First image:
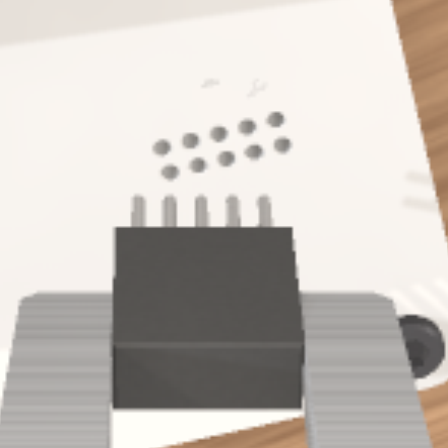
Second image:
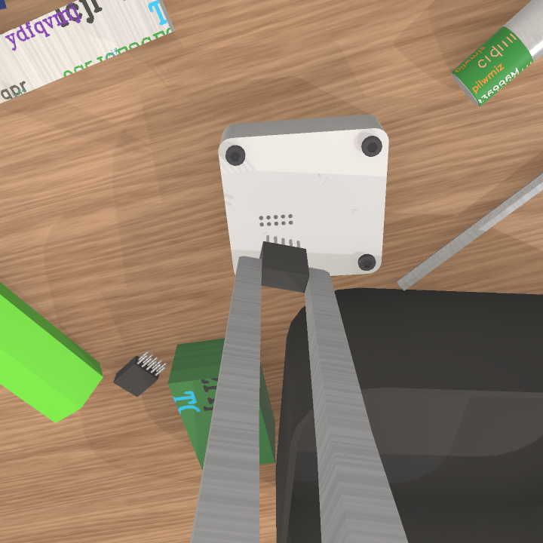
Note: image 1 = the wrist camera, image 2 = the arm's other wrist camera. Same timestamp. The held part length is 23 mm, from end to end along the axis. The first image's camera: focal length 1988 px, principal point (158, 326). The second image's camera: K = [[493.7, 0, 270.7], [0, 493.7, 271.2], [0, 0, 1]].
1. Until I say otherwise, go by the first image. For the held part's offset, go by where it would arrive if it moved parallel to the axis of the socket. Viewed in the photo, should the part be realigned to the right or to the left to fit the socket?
Right

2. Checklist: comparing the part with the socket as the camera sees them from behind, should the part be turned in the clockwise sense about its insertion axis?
No

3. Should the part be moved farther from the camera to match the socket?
Yes

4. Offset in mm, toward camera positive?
1.0 mm

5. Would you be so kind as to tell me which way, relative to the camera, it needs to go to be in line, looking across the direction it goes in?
Away from the camera
